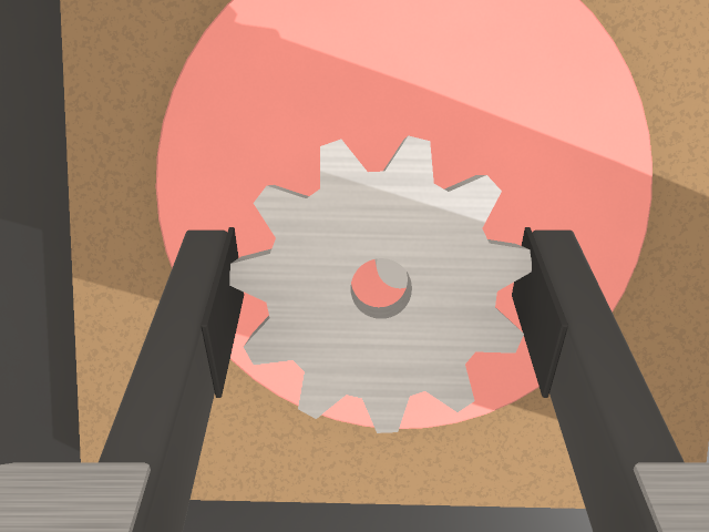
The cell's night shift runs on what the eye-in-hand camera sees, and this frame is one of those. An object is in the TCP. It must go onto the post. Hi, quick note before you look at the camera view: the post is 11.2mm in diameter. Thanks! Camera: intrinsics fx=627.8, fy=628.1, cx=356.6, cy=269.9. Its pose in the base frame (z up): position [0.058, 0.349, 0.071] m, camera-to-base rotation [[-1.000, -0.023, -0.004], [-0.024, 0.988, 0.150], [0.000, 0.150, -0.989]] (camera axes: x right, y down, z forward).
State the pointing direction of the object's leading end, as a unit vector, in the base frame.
[0.00, 0.00, -1.00]
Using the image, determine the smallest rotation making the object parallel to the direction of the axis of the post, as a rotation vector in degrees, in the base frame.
[0, 0, 0]
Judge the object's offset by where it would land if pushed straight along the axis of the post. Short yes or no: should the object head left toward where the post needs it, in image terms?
No
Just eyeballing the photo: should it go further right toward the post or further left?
It should go further right.
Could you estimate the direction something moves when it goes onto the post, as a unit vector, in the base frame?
[0.00, 0.00, -1.00]
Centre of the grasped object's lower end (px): [379, 279]
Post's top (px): [400, 265]
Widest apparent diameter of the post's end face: 47 px
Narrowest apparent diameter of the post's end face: 46 px
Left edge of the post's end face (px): [376, 265]
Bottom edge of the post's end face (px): [400, 288]
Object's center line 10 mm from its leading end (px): [381, 288]
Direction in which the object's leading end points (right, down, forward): [0.00, -0.15, 0.99]
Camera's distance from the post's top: 14.8 cm
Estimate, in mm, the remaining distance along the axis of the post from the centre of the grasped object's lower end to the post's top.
Hard to tell when looking along the axis: probably 11 to 27 mm. A look from the side would help.
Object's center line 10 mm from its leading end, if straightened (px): [381, 288]
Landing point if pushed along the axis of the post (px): [376, 265]
